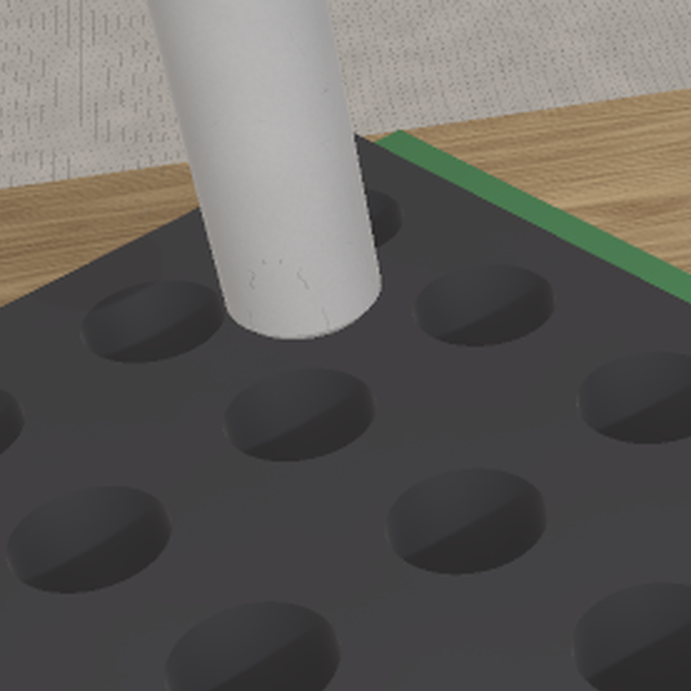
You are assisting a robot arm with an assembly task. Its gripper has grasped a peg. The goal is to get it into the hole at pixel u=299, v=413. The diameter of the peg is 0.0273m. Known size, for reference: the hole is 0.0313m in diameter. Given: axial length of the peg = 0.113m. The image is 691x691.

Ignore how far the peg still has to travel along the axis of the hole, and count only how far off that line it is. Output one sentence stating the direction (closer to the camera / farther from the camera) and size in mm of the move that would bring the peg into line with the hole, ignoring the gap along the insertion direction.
Move it 30 mm farther from the camera.
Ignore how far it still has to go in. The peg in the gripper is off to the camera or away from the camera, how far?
To the camera, 30 mm.
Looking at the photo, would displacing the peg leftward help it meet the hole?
Yes
